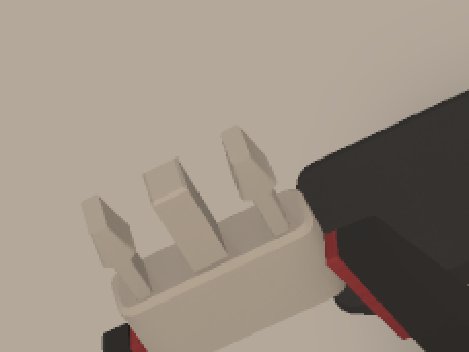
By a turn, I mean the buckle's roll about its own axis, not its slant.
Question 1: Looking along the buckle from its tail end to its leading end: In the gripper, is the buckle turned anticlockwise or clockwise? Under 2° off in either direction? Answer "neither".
clockwise
